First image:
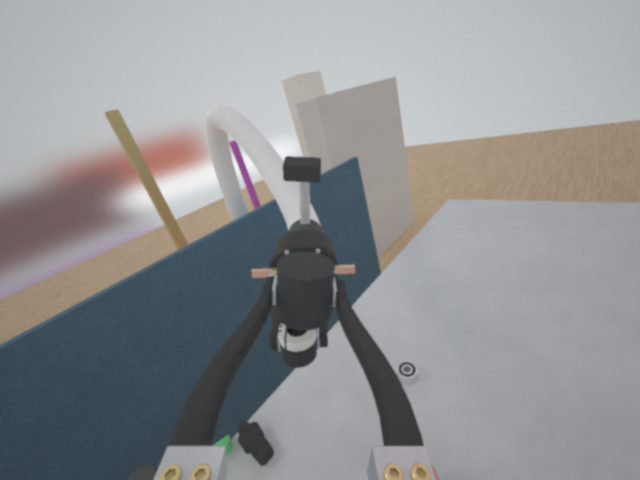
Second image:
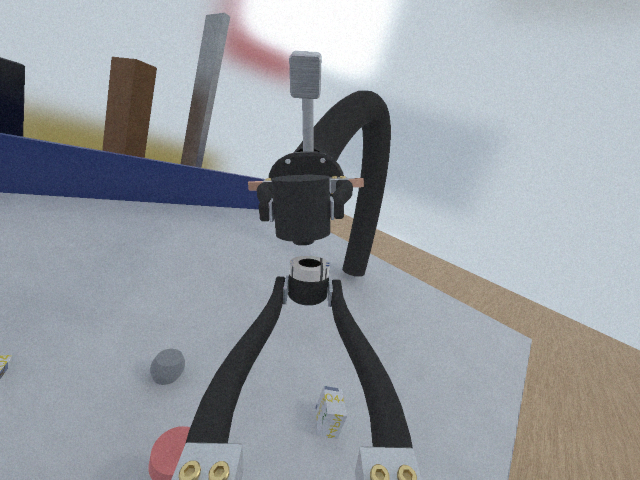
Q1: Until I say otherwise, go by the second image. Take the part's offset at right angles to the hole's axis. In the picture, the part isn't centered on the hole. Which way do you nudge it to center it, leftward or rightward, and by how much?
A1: Rightward, 5 mm
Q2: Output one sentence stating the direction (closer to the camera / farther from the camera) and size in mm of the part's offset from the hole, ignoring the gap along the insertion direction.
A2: The part is 5 mm farther from the camera.
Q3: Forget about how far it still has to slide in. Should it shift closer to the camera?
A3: Yes
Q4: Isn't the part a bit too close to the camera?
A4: No
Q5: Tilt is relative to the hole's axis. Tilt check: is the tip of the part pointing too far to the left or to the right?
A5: right
